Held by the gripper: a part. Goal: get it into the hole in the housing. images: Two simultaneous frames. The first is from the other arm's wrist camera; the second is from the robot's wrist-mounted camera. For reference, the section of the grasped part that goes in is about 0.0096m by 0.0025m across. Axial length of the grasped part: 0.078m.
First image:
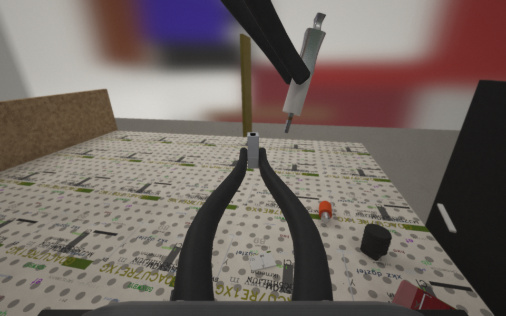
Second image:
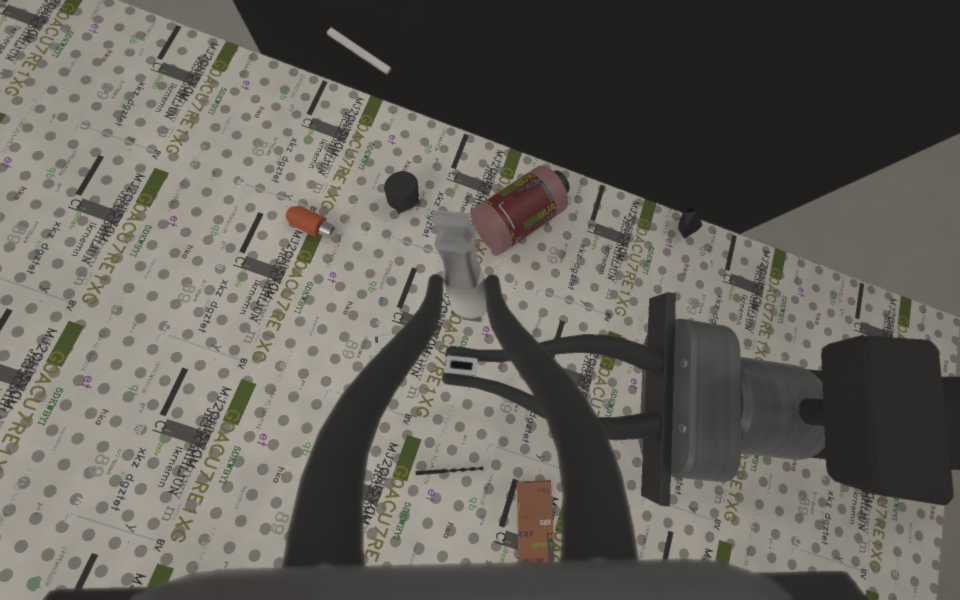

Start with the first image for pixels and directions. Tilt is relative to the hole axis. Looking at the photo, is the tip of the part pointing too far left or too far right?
It's pointing too far left.
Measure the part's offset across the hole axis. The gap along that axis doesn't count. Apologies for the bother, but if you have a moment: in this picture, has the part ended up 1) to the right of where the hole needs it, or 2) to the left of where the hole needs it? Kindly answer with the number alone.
1
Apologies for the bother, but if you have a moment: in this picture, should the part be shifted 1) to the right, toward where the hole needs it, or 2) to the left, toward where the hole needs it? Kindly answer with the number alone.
2
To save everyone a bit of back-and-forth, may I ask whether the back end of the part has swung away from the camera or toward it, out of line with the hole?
Away
